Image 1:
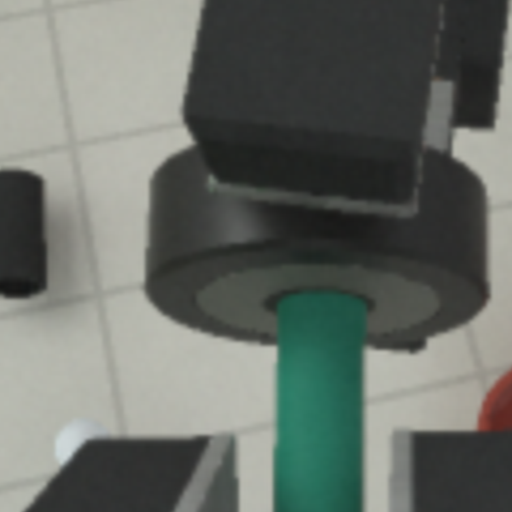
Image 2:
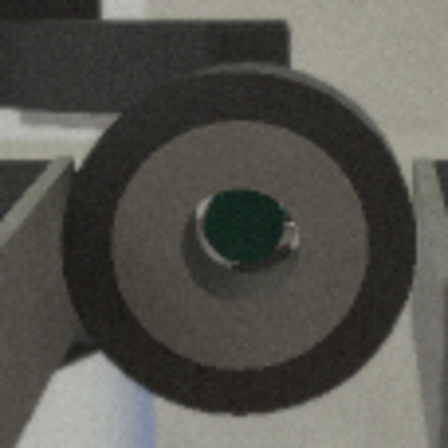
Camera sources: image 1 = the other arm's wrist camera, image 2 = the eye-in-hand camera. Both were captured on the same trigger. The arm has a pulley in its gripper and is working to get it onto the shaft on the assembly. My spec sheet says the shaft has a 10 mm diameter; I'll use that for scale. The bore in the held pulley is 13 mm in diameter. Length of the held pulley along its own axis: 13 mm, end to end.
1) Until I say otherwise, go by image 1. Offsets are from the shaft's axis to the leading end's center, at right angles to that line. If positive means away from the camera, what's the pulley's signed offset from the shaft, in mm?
+1 mm

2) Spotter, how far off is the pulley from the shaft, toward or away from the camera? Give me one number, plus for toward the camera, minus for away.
-1 mm

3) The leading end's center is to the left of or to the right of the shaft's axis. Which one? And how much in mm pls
0 mm

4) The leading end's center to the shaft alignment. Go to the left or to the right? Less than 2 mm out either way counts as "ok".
ok
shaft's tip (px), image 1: (322, 305)
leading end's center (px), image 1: (319, 305)
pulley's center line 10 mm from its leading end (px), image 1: (320, 223)
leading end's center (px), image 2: (249, 220)
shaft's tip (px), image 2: (243, 223)
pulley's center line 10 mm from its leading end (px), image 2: (242, 240)
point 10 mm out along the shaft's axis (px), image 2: (235, 242)
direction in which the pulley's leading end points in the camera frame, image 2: [-0.05, -0.09, 0.99]
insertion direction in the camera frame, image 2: [-0.05, -0.09, 0.99]
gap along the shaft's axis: 0 mm
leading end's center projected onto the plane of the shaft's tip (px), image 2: (249, 220)
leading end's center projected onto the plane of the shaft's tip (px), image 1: (319, 307)

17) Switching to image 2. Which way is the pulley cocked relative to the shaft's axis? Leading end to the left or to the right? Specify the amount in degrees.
left, 0.3°
